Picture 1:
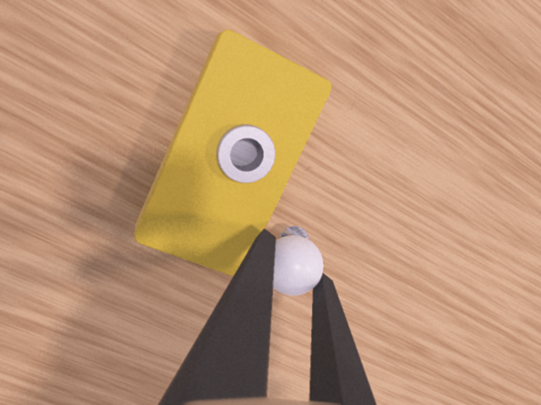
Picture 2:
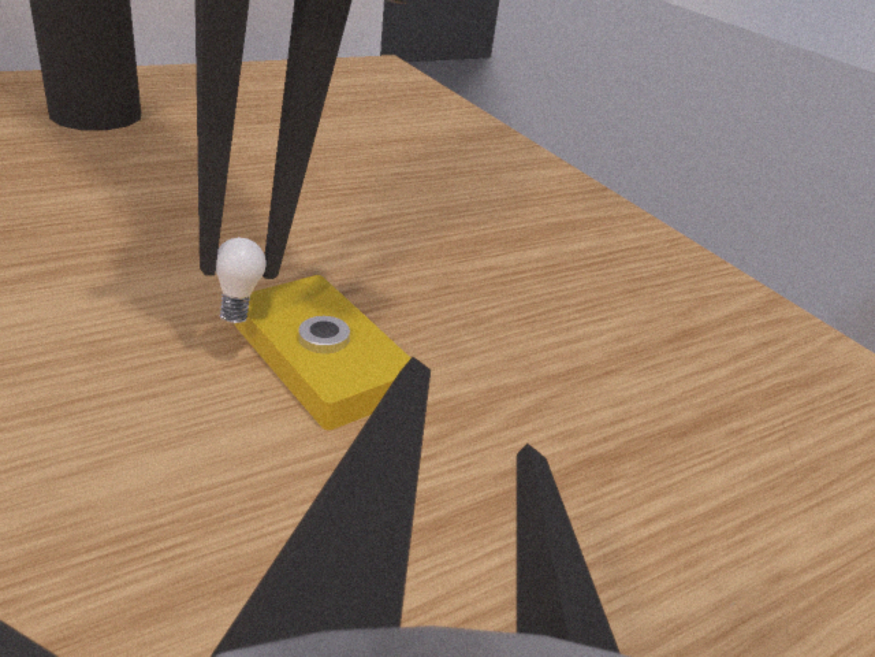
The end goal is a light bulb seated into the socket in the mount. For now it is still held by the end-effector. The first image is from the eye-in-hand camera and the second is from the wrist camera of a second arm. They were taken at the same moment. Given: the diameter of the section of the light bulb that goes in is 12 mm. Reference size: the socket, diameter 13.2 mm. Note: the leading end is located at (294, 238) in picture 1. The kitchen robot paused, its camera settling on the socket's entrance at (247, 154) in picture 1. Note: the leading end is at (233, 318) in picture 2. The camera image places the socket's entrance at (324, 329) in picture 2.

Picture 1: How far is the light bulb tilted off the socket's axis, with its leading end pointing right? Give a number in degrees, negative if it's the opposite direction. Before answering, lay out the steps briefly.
Leading end at (294, 238)
30 mm back along its center line: (292, 270)
If it were straight, that would be at (316, 267)
The difference has a component of 22.7 px left
At about 2.76 px/mm, that's 22.7 / 2.76 = 8.2 mm
Its tail end leans asin(8.2 / 30) = 16° that way, so its leading end points right
=> +16
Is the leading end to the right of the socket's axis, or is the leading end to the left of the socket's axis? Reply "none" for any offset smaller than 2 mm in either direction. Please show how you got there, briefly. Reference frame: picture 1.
Leading end at (294, 238), socket at (247, 154)
Gap along the axis ≈ 1.7 mm
Pushed straight in, it lands at (293, 237)
Its miss has a component of 46.3 px right
Scale that way ≈ 2.46 px/mm
Offset = 46.3 / 2.46 = 18.8 mm
=> right
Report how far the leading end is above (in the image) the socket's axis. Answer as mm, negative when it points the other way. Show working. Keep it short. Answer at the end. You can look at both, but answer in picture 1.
Leading end at (294, 238), socket at (247, 154)
Gap along the axis ≈ 1.7 mm
Pushed straight in, it lands at (293, 237)
Its miss has a component of 85.0 px toward the bottom of the picture
Scale that way ≈ 2.43 px/mm
Offset = 85.0 / 2.43 = 35.0 mm
=> -35.0
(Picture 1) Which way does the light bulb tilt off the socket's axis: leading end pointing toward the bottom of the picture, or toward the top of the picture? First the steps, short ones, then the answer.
Leading end at (294, 238)
30 mm back along its center line: (292, 270)
If it were straight, that would be at (316, 267)
The difference has a component of 3.0 px toward the bottom of the picture
At about 2.64 px/mm, that's 3.0 / 2.64 = 1.1 mm
Its tail end leans asin(1.1 / 30) = 2° that way, so its leading end points toward the top of the picture
=> up
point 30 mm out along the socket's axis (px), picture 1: (262, 171)
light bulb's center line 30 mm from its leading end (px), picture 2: (241, 252)
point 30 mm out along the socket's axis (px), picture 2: (326, 270)
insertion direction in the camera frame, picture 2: [-0.11, 0.82, 0.56]
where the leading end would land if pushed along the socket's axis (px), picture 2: (233, 321)
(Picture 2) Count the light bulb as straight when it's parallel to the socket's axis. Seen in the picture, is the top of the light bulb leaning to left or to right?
right
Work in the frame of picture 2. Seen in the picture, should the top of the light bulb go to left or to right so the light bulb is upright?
left
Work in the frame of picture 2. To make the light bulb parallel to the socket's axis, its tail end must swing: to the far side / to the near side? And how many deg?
near side, 14°
